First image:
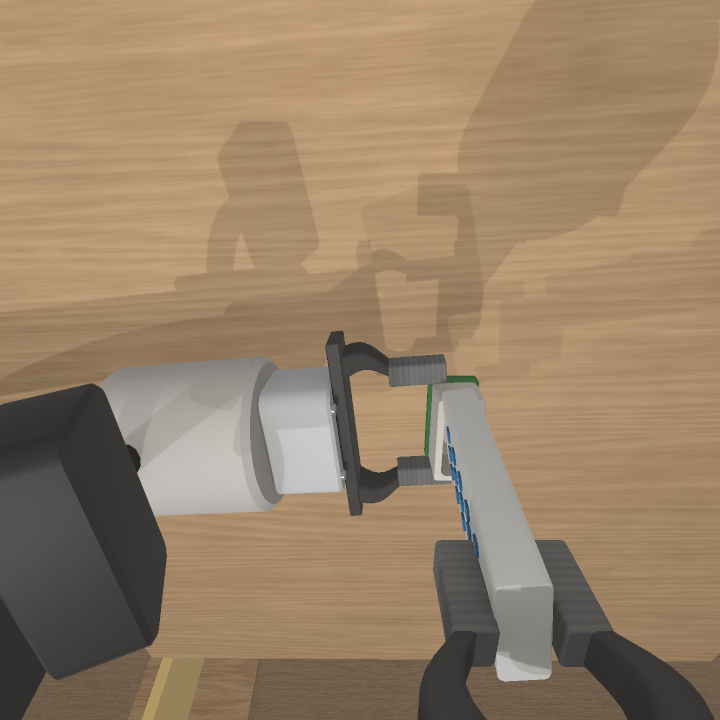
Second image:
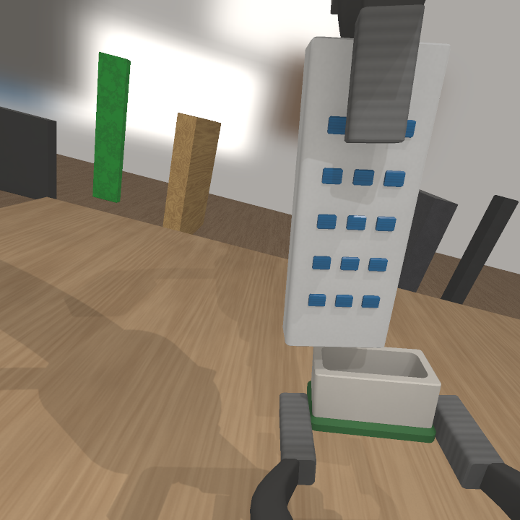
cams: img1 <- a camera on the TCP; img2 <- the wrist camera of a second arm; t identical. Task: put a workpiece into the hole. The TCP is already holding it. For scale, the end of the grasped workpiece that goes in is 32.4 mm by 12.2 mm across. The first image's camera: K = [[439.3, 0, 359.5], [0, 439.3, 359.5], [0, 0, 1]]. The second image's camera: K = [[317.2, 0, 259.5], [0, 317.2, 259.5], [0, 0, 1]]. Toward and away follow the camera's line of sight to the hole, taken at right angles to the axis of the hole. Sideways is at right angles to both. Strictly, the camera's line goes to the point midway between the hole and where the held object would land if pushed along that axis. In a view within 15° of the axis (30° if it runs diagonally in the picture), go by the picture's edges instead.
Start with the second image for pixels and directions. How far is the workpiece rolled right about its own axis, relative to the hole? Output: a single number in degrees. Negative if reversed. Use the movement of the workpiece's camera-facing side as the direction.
9

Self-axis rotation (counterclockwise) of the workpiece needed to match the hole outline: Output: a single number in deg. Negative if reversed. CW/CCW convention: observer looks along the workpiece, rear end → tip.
-9

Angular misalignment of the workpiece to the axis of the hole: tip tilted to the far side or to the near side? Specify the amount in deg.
far side, 1 degree

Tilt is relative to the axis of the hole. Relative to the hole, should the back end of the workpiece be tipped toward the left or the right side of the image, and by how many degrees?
Toward the left side, 3 degrees

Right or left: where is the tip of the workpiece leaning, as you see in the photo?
left

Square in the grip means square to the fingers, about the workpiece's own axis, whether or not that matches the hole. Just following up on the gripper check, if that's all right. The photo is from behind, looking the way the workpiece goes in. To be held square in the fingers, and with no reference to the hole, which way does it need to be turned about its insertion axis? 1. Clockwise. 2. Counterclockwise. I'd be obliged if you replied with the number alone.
1

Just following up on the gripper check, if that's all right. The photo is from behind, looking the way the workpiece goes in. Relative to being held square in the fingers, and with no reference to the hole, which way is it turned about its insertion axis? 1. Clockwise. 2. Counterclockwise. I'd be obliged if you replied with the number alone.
2

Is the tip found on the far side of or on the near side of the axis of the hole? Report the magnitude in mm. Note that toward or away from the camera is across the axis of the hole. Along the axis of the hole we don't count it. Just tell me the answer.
near side, 5.5 mm
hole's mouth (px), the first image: [459, 442]
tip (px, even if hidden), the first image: [460, 425]
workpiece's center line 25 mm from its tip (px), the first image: [473, 466]
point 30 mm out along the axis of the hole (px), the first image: [476, 488]
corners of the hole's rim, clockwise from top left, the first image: [445, 407], [479, 406], [472, 475], [440, 475]
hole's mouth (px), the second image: [371, 361]
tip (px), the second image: [331, 336]
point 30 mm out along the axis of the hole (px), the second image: [382, 281]
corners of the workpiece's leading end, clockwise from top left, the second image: [283, 325], [371, 328], [384, 348], [286, 345]
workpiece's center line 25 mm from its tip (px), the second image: [341, 268]
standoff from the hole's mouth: 10.4 mm
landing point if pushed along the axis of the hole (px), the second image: [329, 362]
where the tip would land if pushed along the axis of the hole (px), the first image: [455, 412]
